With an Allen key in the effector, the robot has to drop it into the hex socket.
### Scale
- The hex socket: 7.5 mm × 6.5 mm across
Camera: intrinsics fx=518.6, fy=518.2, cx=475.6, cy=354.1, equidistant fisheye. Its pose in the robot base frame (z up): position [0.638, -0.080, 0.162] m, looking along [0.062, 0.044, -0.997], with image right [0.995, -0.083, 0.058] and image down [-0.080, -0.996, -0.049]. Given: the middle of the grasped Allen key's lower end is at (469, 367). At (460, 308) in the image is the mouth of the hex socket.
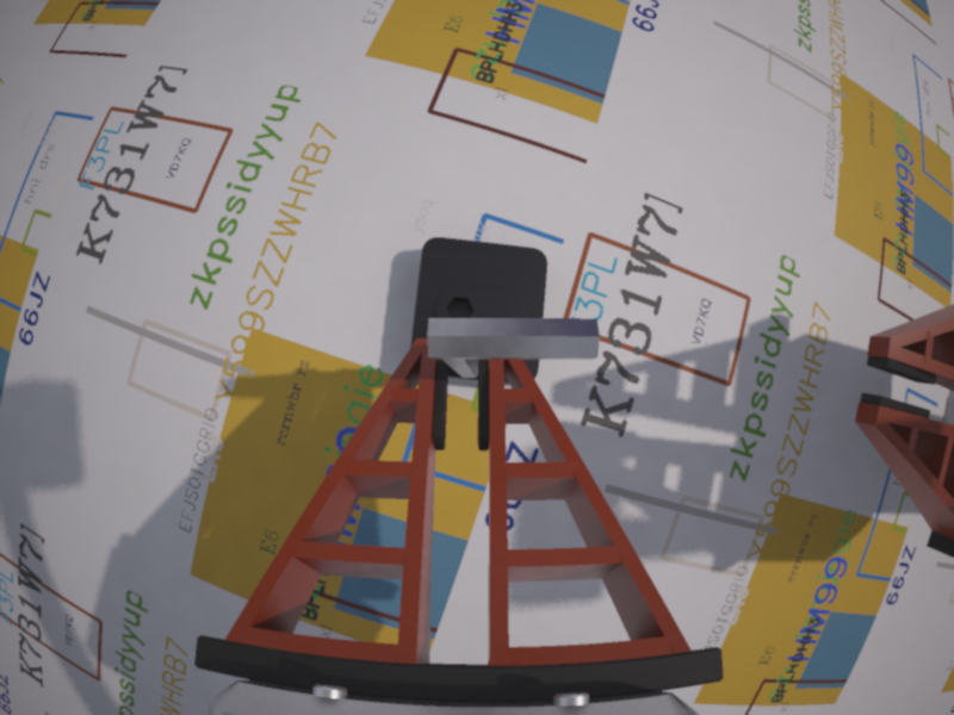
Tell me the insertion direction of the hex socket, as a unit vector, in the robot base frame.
[0.00, 0.00, -1.00]
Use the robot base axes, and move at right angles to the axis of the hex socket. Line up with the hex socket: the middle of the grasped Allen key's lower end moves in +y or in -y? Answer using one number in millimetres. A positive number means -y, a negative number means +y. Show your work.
Move right ≈ -2.6 mm, along [1.00, -0.08, 0.00]
Move down in the image ≈ -16.8 mm, along [-0.08, -1.00, 0.00]
y: -2.6 × -0.08 + -16.8 × -1.0 = 17.0 mm
Final answer: -17.0
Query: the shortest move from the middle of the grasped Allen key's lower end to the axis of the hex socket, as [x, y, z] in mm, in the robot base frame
[-1.2, 17.0, 0.0]
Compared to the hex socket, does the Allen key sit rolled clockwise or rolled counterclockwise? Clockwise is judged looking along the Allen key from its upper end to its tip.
Counterclockwise
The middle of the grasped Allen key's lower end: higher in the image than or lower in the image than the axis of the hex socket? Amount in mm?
Lower, 16.8 mm
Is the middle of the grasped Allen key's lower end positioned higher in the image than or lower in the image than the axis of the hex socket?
Lower
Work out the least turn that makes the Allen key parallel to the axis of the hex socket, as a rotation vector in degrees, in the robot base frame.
[3, 5, 0]
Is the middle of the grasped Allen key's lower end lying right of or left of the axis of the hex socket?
Right
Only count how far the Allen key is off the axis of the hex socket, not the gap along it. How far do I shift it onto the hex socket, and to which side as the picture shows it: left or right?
2.6 mm to the left
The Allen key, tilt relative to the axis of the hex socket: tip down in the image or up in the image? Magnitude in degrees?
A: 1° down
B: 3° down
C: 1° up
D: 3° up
B
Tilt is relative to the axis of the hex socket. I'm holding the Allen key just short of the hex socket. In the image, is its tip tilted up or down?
Down
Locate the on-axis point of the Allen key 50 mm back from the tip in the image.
(458, 348)
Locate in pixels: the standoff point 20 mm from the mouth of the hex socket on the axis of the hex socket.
(462, 297)
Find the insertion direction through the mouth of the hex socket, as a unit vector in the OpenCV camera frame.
[-0.06, 0.05, 1.00]
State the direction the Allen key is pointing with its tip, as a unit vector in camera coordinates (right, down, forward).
[0.03, 0.09, 1.00]
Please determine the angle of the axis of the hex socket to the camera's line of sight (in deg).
8°
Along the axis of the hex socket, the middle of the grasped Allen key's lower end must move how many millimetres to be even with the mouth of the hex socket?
Can't tell exactly from nearly end-on: roughly 0 to 14 mm. A look from the side would settle it.
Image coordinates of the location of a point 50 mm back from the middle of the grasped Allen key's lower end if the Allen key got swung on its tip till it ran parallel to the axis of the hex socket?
(482, 360)
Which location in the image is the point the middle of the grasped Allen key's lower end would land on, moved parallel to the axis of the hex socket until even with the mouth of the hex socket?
(469, 367)
